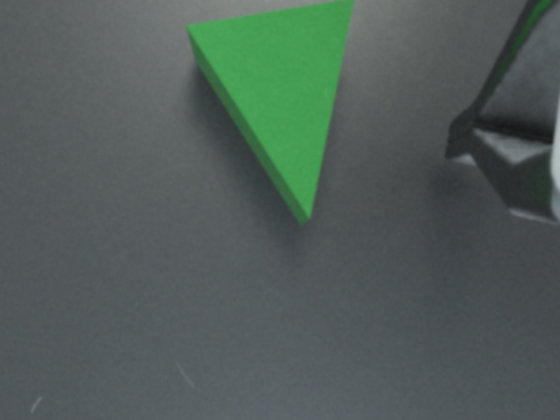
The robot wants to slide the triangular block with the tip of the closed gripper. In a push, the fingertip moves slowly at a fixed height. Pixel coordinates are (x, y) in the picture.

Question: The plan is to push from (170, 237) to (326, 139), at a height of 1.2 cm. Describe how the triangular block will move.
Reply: It slides, and turns counterclockwise by about 50° (seen from above).
